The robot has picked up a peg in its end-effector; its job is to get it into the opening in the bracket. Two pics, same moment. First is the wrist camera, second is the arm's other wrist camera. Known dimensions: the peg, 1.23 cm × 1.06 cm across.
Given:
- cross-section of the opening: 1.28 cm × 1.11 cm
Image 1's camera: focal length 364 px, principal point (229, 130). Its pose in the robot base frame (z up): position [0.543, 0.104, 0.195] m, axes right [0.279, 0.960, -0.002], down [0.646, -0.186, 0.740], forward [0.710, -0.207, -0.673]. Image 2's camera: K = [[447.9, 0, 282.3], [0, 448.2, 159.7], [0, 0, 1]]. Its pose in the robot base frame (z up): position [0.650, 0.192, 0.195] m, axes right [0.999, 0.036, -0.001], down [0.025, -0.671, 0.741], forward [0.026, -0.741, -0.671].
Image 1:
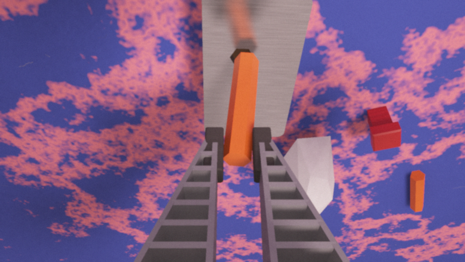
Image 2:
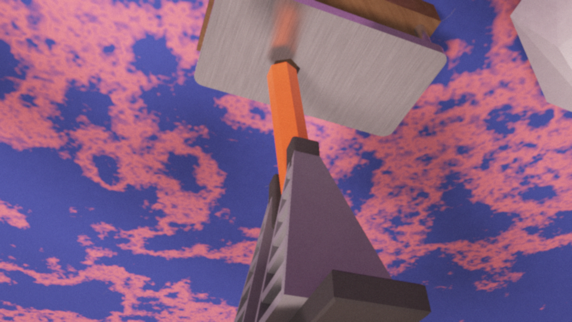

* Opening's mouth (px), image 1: (241, 57)
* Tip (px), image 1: (246, 60)
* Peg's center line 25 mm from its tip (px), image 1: (242, 99)
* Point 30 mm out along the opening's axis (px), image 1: (243, 96)
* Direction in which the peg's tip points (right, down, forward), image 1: [0.10, -0.83, 0.55]
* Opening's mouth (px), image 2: (285, 70)
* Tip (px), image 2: (281, 72)
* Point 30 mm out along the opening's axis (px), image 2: (285, 118)
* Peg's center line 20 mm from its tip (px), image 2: (287, 110)
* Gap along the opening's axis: 5.5 mm
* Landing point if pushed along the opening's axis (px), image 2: (281, 64)
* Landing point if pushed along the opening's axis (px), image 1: (246, 53)
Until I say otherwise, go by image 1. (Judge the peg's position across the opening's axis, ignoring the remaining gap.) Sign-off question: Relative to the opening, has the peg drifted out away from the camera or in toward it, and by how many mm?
In toward the camera, 2.3 mm
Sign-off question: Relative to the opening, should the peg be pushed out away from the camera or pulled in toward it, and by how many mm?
Out away from the camera, 2.3 mm
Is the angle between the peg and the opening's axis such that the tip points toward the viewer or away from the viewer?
Toward
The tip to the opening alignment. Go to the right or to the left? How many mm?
2.4 mm left
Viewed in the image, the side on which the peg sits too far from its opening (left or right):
Right
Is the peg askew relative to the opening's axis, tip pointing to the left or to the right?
Right
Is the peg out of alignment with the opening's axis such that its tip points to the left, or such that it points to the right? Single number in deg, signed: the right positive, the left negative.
+6
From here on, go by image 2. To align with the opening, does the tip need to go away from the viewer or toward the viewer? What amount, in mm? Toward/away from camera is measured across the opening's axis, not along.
2.9 mm away
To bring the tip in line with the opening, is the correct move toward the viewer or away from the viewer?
Away
